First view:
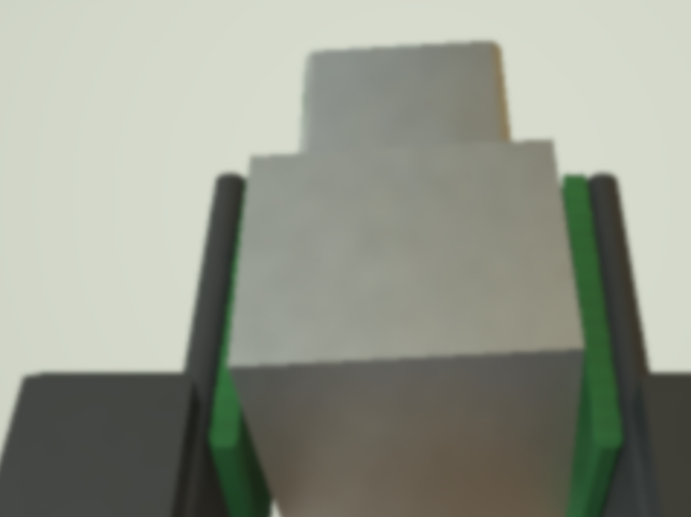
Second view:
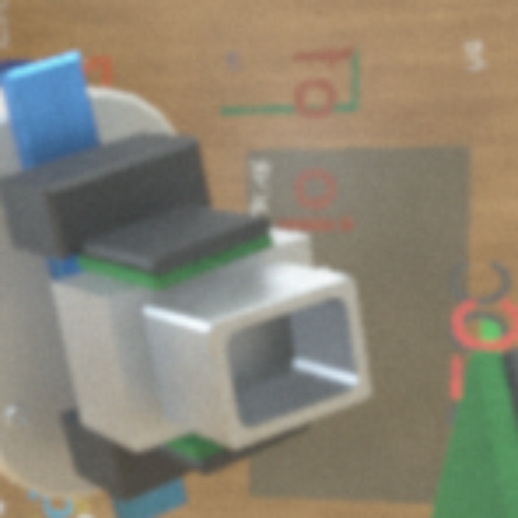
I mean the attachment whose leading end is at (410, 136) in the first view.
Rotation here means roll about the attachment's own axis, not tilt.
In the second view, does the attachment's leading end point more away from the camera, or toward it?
Toward

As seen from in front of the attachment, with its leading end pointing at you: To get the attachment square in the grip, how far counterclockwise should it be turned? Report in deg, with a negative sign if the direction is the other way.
3.3

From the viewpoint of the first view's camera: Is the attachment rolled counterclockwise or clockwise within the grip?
Counterclockwise
